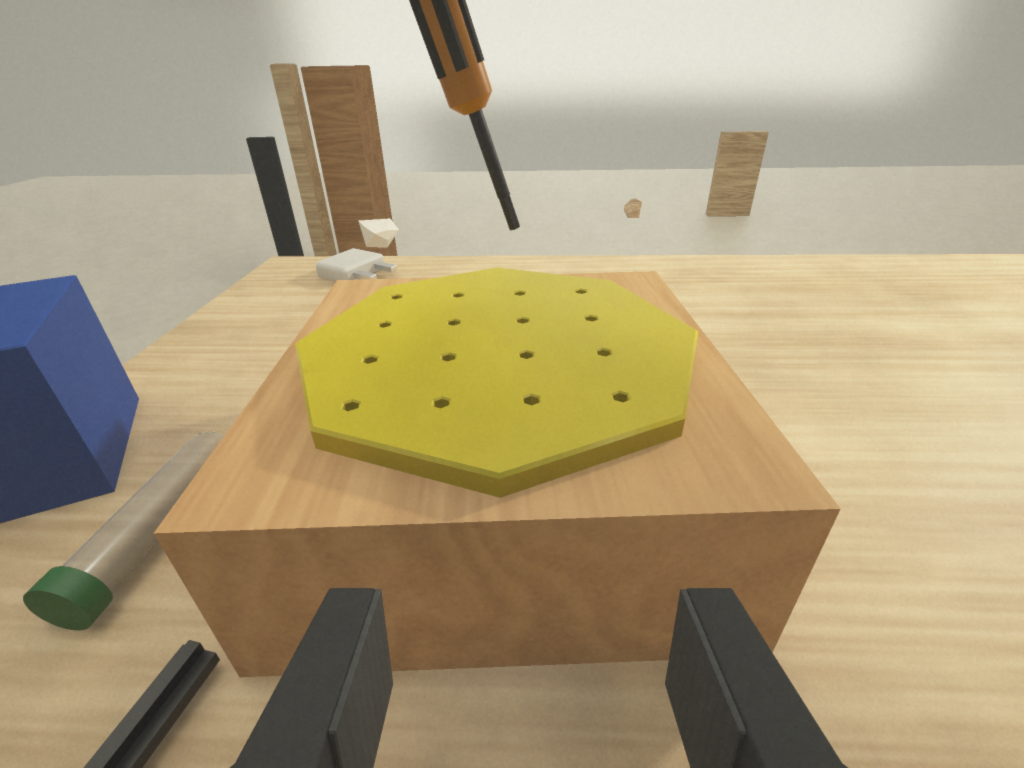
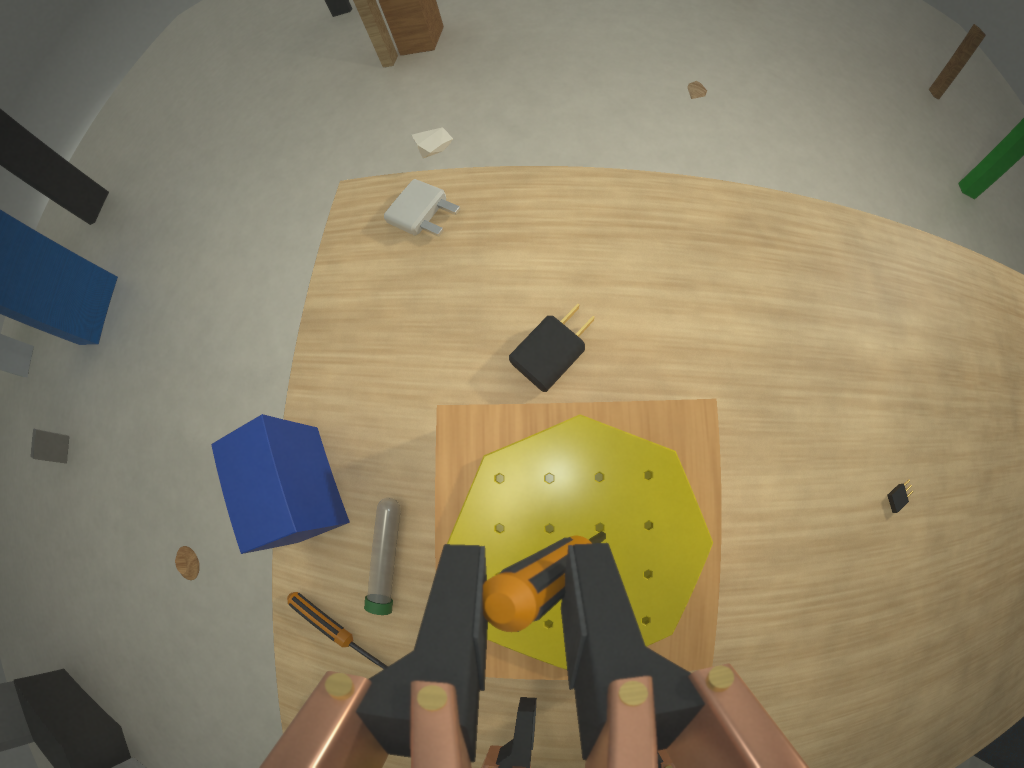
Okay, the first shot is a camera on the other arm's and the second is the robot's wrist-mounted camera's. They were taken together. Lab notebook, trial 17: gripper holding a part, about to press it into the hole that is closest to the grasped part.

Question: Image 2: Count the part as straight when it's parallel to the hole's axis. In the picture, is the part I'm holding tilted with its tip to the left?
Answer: No

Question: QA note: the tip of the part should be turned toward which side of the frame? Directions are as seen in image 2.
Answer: Left

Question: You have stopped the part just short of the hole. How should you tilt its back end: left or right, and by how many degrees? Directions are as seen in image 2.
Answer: Right, 18°

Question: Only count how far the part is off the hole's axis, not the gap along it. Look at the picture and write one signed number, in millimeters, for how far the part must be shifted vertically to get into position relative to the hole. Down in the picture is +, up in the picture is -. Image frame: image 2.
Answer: +1 mm

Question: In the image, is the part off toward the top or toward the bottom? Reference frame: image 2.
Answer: Top

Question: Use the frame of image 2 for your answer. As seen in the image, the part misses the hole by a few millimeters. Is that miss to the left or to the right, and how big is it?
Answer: To the left, 2 mm
